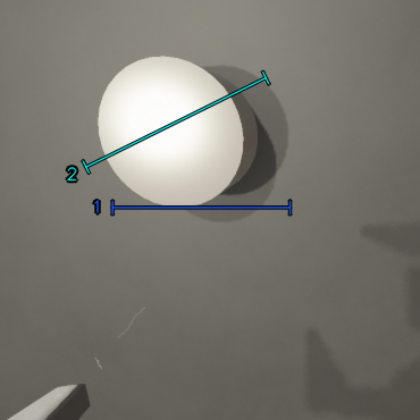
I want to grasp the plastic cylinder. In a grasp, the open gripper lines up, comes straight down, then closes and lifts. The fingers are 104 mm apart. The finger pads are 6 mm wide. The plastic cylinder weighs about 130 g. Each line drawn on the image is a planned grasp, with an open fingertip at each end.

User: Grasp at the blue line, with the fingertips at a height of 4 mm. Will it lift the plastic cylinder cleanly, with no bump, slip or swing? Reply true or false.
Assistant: false
